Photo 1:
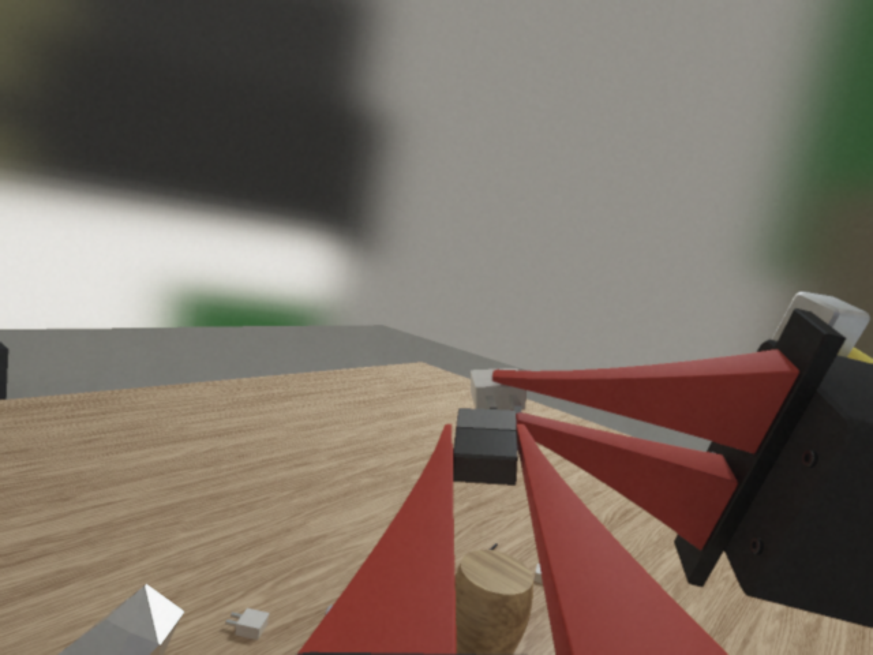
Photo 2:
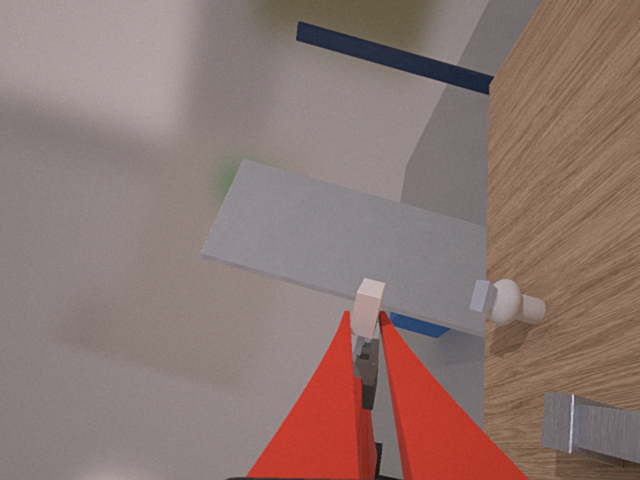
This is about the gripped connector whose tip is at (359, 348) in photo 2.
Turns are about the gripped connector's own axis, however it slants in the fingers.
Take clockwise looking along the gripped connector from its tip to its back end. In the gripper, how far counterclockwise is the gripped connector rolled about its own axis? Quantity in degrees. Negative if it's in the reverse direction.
13
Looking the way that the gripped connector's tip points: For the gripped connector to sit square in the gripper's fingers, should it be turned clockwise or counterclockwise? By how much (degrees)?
counterclockwise, 13 deg
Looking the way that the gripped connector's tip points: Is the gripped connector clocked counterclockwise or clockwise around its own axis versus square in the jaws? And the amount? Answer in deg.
clockwise, 13 deg
